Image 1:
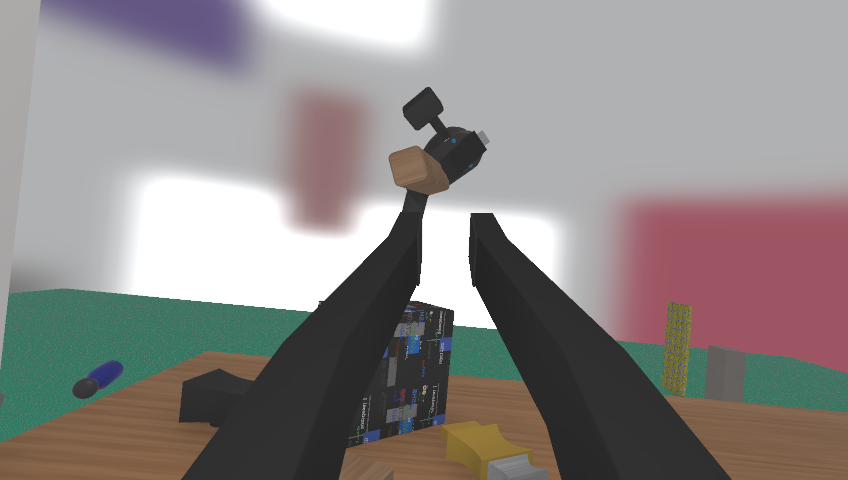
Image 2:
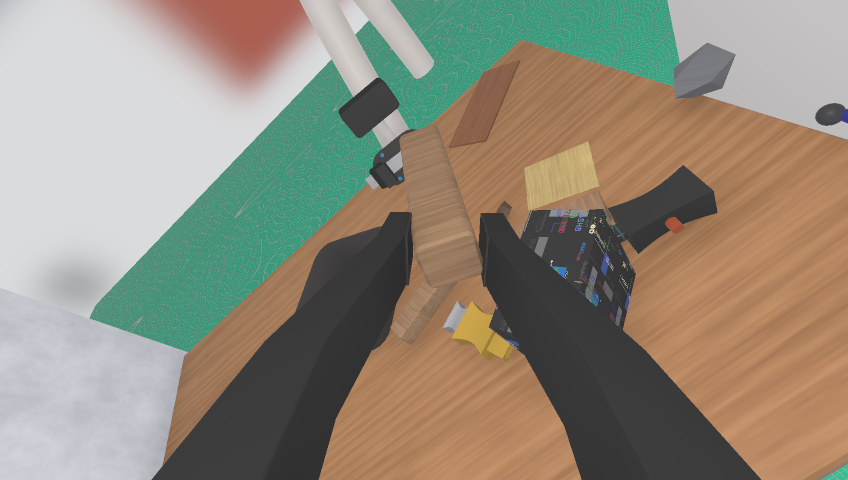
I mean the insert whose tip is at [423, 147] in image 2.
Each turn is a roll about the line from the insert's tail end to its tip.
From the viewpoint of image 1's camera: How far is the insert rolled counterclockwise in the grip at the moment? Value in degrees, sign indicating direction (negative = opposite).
-17.5
